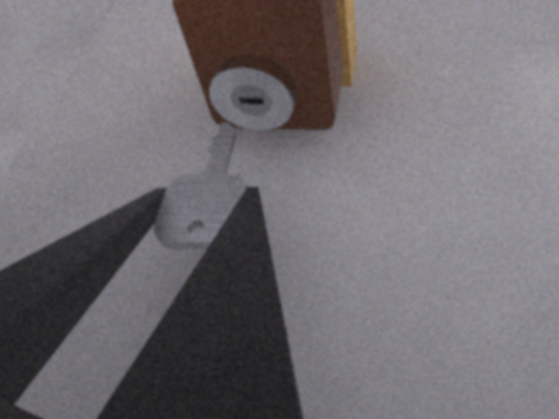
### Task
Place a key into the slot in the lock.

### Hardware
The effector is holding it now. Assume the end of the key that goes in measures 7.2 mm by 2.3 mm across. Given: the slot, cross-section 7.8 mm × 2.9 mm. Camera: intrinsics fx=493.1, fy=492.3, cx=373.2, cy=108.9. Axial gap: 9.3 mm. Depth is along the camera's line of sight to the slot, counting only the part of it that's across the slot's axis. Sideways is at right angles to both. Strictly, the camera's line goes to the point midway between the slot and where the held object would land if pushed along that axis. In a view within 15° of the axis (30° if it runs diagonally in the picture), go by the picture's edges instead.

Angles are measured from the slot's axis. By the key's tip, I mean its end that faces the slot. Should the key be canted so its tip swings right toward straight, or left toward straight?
Right
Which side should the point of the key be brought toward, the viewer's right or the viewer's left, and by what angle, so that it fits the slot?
The viewer's right, 5°
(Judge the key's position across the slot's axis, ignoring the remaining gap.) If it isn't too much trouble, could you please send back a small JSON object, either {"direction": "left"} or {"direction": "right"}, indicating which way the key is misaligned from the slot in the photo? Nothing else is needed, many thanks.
{"direction": "left"}
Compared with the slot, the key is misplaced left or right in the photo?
Left
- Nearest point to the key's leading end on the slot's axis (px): (243, 121)
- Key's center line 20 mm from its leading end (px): (211, 177)
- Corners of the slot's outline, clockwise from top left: (238, 97), (262, 97), (264, 104), (240, 104)
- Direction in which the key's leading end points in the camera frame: [-0.02, -0.70, 0.71]
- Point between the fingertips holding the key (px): (210, 192)
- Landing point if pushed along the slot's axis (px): (234, 105)
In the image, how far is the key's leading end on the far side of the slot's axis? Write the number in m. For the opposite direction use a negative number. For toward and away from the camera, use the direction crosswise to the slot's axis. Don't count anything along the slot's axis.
0.0045
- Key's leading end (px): (225, 125)
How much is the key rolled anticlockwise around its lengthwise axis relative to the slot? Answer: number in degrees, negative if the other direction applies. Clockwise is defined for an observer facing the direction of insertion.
-2
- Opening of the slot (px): (251, 100)
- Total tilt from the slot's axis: 5°
